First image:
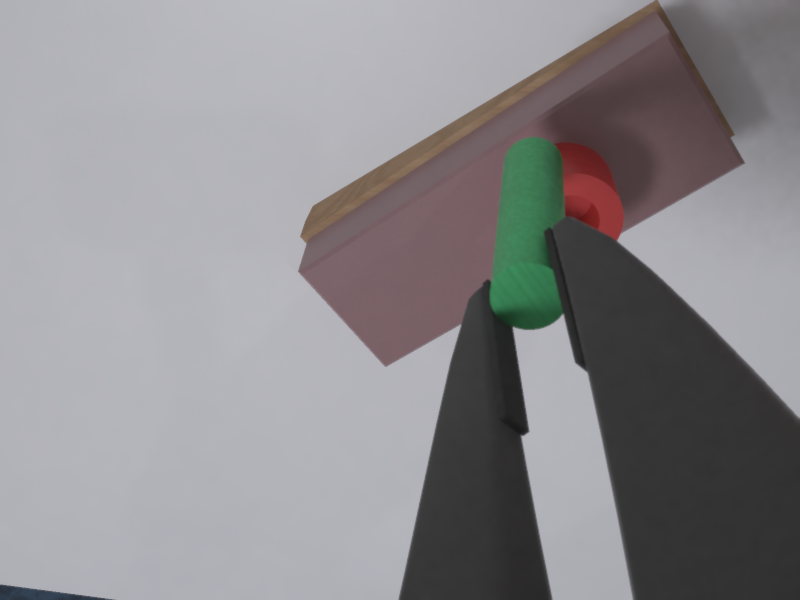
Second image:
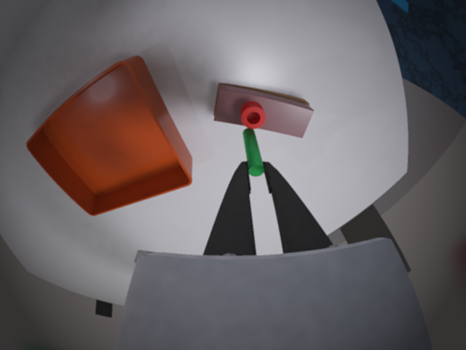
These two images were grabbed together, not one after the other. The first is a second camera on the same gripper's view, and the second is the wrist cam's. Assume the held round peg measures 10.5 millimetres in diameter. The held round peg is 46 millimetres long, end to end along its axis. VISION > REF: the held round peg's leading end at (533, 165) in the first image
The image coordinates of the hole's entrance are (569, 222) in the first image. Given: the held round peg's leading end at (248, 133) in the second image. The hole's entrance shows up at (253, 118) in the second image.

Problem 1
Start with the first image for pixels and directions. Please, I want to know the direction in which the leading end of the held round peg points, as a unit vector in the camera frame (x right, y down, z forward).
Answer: [0.13, -0.52, 0.84]
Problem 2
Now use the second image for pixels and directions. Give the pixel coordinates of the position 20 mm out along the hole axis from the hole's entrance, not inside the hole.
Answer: (256, 129)
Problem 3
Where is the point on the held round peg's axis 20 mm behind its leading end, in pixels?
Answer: (251, 147)
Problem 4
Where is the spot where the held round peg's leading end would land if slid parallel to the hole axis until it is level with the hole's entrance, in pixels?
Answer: (248, 132)
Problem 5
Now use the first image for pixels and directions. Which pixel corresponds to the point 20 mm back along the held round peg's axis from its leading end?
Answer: (531, 213)
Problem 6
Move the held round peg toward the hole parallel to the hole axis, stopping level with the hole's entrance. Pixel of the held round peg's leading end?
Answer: (532, 163)
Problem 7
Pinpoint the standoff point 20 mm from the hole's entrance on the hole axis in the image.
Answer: (581, 278)
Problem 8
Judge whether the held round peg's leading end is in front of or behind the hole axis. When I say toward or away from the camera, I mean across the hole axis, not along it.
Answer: in front
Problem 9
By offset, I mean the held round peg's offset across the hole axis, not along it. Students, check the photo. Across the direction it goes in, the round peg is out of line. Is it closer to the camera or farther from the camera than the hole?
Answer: Closer
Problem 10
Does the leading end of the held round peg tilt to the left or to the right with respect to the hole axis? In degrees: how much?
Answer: 4° right
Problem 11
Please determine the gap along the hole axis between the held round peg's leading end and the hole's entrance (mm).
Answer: 1
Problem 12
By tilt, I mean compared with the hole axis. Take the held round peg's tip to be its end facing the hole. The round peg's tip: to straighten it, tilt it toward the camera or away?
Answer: Toward, by 2°.
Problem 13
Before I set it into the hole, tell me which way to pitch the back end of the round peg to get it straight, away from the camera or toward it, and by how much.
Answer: Away from the camera by 2°
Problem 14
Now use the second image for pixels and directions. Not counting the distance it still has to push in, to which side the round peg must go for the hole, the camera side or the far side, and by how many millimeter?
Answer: To the camera side, 12 mm.
